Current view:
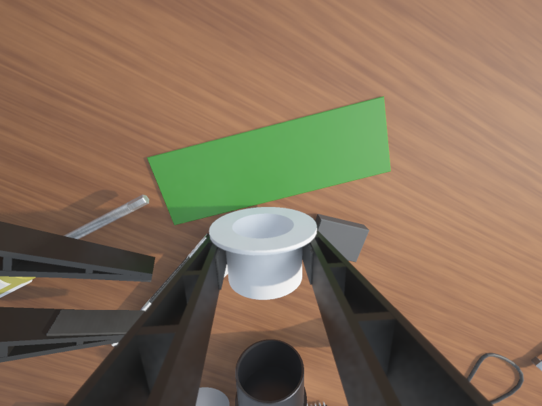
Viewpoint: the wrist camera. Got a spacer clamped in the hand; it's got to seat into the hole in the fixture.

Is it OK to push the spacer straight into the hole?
Yes. It's lined up and straight, so push it straight in.
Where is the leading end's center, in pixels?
(265,274)
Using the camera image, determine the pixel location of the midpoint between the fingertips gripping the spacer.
(263,232)
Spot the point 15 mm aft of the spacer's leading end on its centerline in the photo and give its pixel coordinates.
(264,250)
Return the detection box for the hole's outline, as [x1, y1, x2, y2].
[237, 340, 301, 401]
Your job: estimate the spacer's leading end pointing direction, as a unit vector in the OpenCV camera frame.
[0.03, 0.95, 0.32]
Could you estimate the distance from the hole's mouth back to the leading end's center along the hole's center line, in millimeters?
66.8
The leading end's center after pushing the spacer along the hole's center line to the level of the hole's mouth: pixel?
(269,366)
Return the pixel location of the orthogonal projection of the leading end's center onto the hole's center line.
(265,275)
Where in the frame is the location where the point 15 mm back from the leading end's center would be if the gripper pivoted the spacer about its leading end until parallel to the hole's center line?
(264,250)
